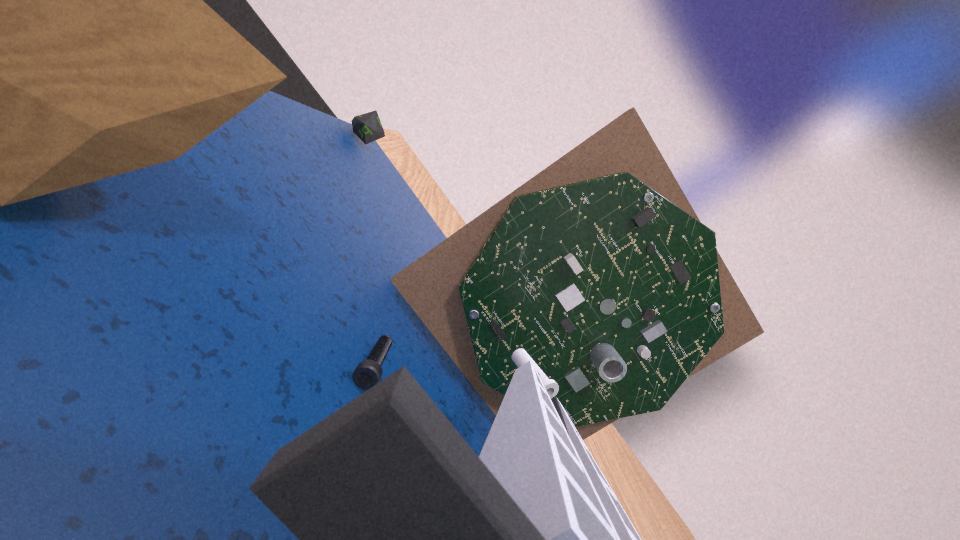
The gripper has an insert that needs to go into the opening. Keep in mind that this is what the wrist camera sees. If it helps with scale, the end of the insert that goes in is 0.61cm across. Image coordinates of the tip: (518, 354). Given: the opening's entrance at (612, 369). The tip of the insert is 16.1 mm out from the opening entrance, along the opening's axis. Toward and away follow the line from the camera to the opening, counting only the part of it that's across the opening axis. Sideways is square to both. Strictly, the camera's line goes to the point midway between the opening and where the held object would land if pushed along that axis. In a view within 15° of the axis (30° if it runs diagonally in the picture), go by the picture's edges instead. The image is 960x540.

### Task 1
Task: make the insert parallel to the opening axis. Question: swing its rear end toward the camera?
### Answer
Yes
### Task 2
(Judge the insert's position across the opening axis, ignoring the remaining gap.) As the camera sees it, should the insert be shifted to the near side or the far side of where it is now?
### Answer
the far side
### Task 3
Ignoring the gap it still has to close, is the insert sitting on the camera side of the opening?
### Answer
Yes
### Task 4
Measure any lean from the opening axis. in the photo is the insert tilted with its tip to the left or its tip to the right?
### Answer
left
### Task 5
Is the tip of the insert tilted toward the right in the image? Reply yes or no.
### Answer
no
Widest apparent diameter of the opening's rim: 19 px
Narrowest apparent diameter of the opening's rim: 17 px
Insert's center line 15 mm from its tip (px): (539, 381)
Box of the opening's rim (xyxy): [603, 360, 622, 378]
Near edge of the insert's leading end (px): (516, 349)
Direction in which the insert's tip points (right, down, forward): [-0.42, -0.44, 0.79]
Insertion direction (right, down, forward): [0.00, -0.22, 0.98]
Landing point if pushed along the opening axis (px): (515, 337)
